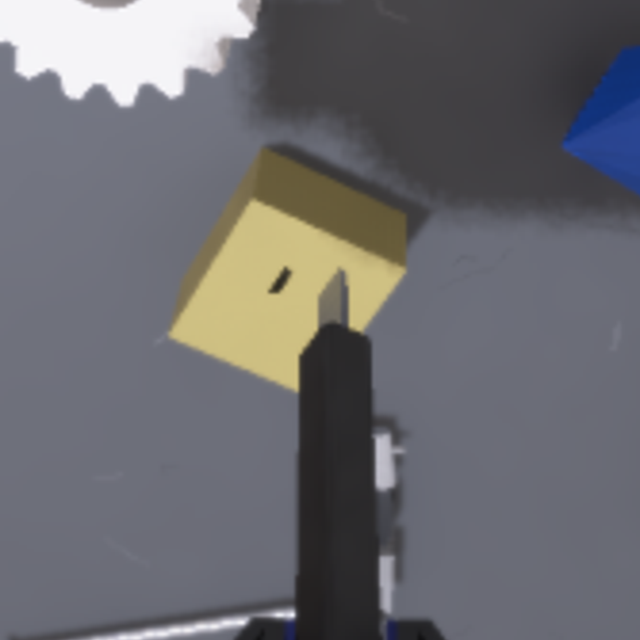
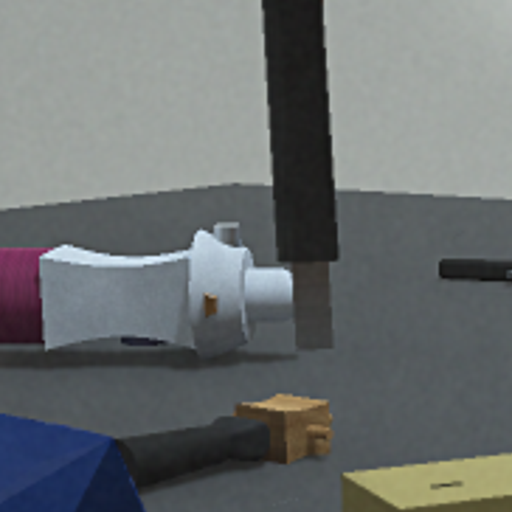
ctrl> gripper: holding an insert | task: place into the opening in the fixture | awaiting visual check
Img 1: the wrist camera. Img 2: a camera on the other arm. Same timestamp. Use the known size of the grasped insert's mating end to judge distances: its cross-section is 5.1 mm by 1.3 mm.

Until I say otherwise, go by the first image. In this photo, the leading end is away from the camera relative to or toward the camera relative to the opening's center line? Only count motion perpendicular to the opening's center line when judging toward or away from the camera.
Toward

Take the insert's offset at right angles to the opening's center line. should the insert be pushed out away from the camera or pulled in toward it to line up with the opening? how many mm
pushed out away from the camera, 17.3 mm

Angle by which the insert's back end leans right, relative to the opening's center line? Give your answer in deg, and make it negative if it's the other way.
+3

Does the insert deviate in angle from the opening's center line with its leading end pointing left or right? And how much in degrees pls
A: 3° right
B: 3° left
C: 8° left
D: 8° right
B

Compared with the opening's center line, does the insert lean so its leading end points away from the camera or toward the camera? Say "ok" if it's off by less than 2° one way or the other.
ok

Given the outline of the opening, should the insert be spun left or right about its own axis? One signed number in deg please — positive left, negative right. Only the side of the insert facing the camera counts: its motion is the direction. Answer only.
+1

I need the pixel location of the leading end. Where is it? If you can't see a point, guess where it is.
(334, 282)

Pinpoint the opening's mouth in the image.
(281, 281)

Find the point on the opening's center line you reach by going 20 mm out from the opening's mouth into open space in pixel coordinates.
(267, 379)

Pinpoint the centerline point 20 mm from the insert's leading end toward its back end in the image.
(335, 403)

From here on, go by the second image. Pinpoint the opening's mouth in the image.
(446, 485)

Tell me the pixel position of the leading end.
(313, 349)

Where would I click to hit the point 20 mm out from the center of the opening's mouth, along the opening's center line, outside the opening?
(443, 345)

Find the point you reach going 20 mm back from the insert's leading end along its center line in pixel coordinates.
(304, 198)

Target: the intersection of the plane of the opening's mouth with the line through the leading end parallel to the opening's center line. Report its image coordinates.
(319, 501)

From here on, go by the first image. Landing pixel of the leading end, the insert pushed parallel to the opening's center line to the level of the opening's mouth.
(342, 184)
